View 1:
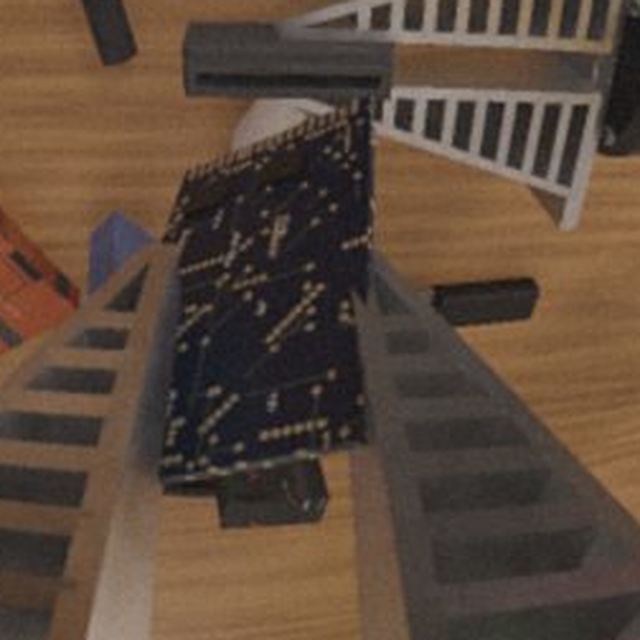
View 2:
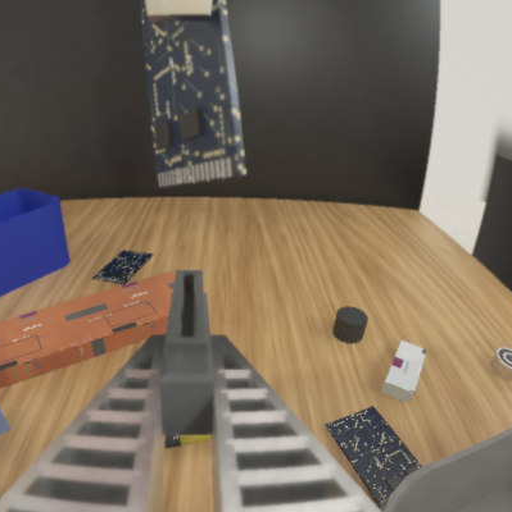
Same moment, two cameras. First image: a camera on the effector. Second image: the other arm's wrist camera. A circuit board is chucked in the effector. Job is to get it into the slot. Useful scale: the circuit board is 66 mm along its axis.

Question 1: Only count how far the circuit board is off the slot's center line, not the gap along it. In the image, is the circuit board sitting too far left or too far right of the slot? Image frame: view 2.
Right
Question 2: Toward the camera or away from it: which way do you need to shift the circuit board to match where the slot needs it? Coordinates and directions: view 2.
Toward
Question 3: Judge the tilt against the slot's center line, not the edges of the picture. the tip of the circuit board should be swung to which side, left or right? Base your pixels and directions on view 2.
left
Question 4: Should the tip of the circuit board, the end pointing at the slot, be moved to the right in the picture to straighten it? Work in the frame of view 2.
No
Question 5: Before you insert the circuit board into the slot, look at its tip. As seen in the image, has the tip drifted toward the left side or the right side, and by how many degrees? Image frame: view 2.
The right side, 6 degrees
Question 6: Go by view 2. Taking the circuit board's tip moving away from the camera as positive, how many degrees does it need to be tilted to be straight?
6°
